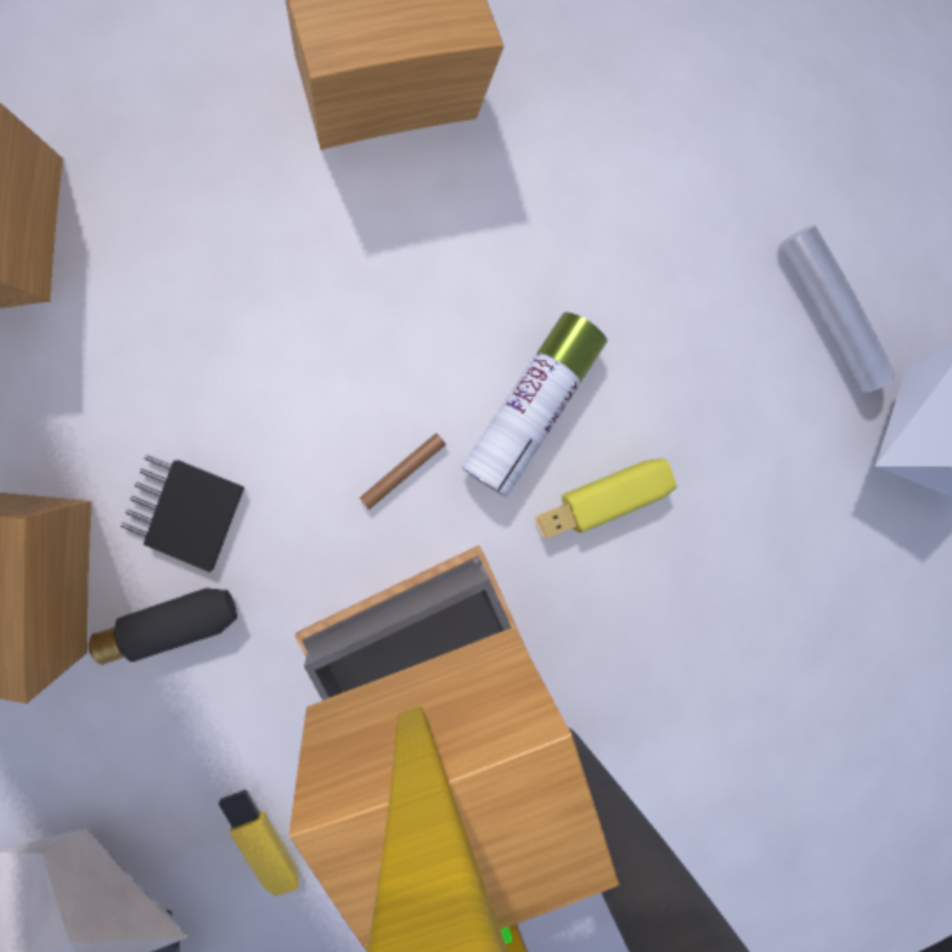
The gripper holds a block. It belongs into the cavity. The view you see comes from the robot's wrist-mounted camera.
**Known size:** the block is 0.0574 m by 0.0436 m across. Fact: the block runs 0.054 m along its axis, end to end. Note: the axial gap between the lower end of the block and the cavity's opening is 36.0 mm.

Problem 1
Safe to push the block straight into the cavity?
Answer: No. Tilt the block's tail end 6° toward the camera, pivoting on its leading end. Twist it 4° counterclockwise, as seen from its tail end. Shift the block 0.7 mm right and 1.3 mm away from the camera. Then guide it straight in.

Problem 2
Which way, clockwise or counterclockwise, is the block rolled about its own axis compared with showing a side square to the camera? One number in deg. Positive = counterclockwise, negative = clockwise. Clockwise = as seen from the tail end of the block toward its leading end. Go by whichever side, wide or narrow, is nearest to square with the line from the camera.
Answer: 11

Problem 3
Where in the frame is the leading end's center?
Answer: (438, 734)

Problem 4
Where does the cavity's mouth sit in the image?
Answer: (429, 691)

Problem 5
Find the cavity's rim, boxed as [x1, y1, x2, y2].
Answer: [314, 589, 539, 785]

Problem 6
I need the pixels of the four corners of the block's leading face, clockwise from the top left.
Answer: (306, 705), (513, 626), (560, 758), (371, 827)

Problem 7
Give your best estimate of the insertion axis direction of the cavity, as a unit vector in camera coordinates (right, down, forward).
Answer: [-0.09, -0.22, 0.97]

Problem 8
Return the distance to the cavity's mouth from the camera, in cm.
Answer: 22.1 cm

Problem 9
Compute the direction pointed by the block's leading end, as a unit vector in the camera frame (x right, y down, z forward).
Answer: [-0.09, -0.33, 0.94]

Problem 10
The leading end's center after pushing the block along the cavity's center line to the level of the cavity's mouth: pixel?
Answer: (426, 688)
